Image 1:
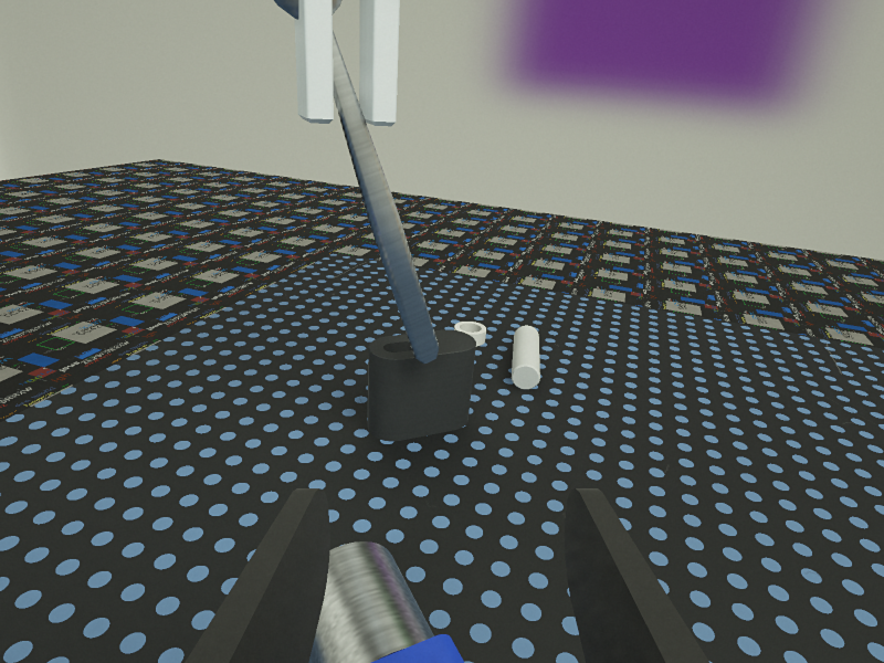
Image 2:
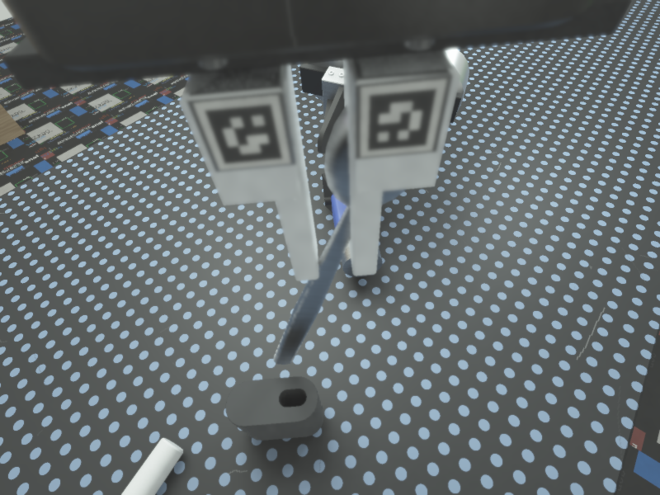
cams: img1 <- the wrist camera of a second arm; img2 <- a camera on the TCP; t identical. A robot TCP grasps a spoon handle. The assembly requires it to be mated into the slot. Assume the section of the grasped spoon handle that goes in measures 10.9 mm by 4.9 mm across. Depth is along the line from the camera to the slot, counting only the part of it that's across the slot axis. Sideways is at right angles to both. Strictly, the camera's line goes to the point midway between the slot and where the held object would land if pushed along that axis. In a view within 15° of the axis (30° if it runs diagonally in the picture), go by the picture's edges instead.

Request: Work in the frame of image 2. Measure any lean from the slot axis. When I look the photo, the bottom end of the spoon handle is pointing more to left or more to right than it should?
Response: left
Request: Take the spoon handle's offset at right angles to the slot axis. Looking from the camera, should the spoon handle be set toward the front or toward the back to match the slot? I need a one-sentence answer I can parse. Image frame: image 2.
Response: It should be set toward the front.
